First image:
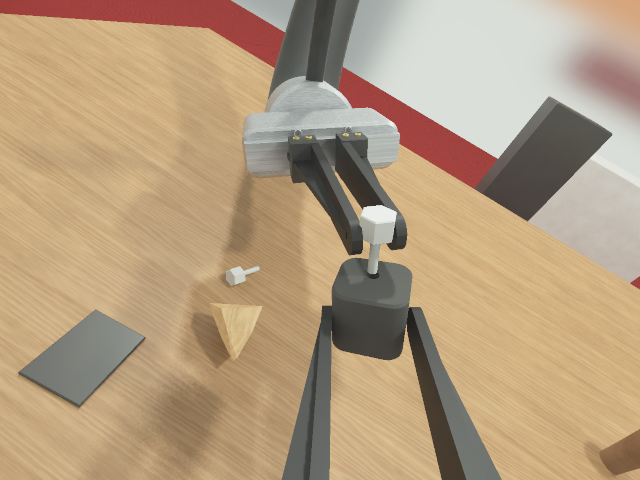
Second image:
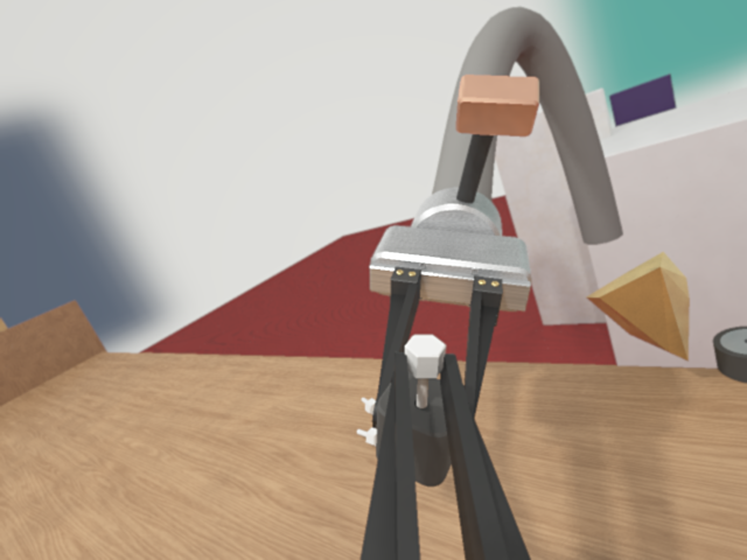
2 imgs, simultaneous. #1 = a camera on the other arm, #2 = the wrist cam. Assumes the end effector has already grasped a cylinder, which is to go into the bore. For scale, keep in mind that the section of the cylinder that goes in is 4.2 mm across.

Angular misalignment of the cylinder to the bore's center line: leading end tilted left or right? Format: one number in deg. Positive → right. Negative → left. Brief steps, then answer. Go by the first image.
Leading end at x=372, y=271
20 mm back along its center line: x=376, y=232
If it were straight, that would be at x=374, y=231
The difference has a component of 1.7 px right
At about 2.52 px/mm, that's 1.7 / 2.52 = 0.7 mm
Its back end leans asin(0.7 / 20) = 2° that way, so its leading end points left
Answer: -2
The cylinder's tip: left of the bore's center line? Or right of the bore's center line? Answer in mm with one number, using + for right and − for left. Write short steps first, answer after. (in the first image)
Leading end at x=372, y=271, bore at x=373, y=275
Gap along the axis ≈ 0.8 mm
Pushed straight in, it lands at x=372, y=273
Its miss has a component of 1.2 px left
Scale that way ≈ 2.34 px/mm
Offset = 1.2 / 2.34 = 0.5 mm
Answer: -0.5
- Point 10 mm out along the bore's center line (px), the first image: x=374, y=255
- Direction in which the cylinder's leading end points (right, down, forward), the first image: [-0.02, 0.84, 0.54]
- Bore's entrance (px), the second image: x=421, y=403
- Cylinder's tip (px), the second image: x=421, y=404
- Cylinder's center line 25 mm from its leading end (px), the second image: x=425, y=353
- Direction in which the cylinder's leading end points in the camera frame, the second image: [-0.01, 0.90, 0.43]
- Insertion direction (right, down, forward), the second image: [-0.03, 0.88, 0.47]
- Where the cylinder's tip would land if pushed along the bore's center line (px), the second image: x=421, y=406
